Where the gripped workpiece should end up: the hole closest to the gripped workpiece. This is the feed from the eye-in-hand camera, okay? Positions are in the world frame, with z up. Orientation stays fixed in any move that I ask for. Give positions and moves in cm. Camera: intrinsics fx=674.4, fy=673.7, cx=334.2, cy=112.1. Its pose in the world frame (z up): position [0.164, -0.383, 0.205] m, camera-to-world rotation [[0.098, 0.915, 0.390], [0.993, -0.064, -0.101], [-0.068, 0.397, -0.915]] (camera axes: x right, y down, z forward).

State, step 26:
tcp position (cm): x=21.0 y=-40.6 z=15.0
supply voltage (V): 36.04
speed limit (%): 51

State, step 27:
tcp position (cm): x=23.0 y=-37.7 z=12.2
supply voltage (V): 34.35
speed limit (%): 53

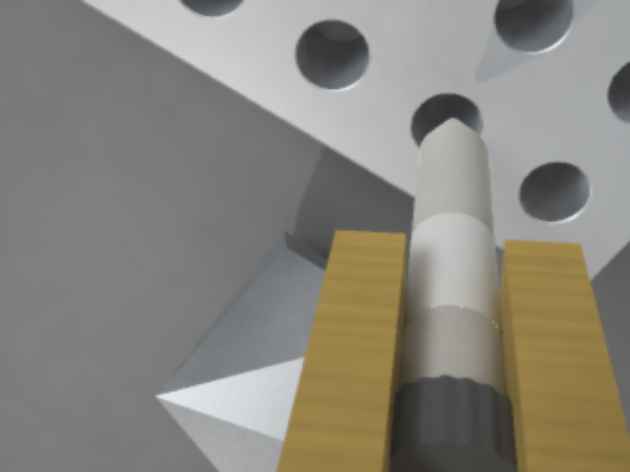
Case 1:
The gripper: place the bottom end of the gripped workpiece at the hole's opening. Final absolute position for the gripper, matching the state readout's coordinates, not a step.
x=23.5 y=-37.8 z=11.3
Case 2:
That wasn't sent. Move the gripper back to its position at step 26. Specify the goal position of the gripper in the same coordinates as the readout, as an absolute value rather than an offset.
x=21.0 y=-40.6 z=15.0
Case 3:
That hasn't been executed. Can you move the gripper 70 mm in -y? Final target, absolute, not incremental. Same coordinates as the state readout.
x=23.0 y=-44.7 z=12.2
